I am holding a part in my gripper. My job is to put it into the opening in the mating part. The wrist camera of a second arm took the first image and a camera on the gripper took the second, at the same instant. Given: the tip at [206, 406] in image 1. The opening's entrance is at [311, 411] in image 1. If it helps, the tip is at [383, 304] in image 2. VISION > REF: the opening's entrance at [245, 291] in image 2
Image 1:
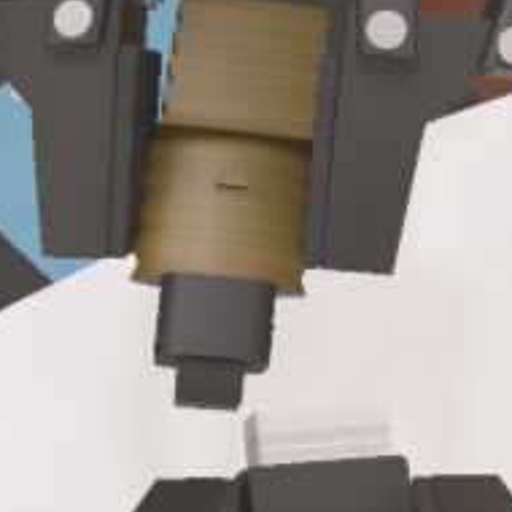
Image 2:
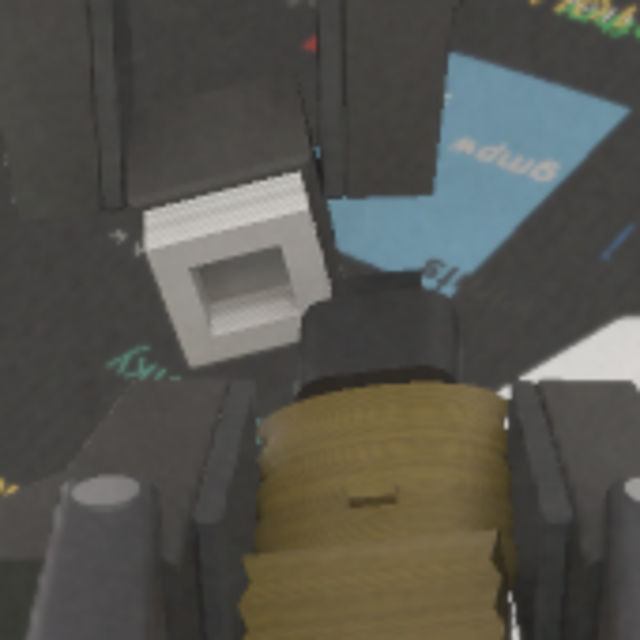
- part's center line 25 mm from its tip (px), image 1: [225, 218]
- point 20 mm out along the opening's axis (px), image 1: [300, 256]
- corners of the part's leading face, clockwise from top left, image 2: [335, 278], [418, 268], [429, 328], [350, 338]
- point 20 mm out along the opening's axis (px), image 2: [263, 435]
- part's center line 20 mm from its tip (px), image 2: [382, 456]
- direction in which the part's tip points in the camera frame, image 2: [-0.05, -0.79, 0.61]
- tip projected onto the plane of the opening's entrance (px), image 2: [380, 291]
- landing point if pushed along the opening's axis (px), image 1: [207, 422]
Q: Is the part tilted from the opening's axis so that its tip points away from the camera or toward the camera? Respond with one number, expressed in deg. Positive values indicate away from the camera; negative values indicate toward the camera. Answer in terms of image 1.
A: -2
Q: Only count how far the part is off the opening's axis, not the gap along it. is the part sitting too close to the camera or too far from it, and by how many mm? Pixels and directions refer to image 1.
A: too far from the camera, 2.5 mm
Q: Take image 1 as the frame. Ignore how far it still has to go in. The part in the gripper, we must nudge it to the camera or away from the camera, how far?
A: To the camera, 2.5 mm.
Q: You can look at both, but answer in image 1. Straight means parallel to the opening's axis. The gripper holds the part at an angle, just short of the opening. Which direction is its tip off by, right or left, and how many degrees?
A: Left, 9 degrees
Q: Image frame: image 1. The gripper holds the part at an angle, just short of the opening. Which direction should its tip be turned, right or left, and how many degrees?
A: Right, 9 degrees
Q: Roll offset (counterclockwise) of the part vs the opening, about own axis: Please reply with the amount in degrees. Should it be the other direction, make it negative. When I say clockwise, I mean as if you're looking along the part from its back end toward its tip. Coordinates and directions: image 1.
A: -1
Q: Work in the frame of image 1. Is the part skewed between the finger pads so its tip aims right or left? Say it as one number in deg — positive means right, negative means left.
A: 0
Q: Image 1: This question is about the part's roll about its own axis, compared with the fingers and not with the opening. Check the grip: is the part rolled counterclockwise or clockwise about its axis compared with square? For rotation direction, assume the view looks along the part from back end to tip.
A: counterclockwise
